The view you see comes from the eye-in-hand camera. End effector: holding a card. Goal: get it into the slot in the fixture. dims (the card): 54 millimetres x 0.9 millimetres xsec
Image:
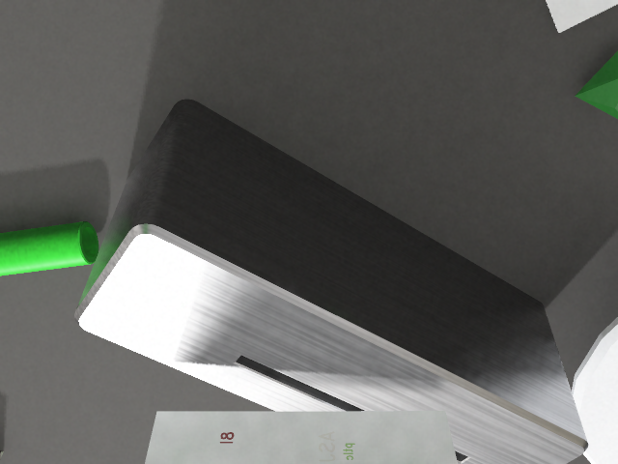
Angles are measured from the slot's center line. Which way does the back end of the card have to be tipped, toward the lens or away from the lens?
Away from the lens
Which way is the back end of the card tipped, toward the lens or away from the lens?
Toward the lens
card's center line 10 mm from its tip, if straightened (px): (299, 459)
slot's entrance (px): (359, 413)
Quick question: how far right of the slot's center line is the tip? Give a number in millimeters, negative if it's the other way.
-11
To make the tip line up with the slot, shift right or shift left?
right
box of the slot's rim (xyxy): [235, 356, 468, 462]
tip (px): (301, 412)
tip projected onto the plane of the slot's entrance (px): (302, 395)
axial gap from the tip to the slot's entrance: 4 mm
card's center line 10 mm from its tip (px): (301, 455)
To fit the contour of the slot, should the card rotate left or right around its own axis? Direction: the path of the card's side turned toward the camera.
right
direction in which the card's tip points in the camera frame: [-0.01, -0.55, 0.84]
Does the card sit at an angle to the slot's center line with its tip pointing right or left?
left
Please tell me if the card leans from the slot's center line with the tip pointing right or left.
left
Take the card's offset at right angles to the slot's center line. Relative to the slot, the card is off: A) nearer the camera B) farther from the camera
A
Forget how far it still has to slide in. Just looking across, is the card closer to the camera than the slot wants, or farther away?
closer
